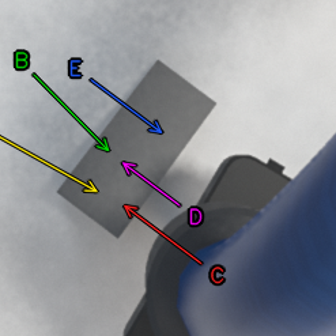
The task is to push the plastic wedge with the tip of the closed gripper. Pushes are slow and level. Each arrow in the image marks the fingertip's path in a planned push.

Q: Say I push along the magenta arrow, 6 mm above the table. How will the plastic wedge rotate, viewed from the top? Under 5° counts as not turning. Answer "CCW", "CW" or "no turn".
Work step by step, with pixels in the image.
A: The push goes from (179, 205) to (123, 163).
In the image, it goes mostly left.
The center of mass is at (124, 165).
The push's line passes through the center of mass.
Pushing left, through the center of mass, slides it with almost no turn.
Answer: no turn
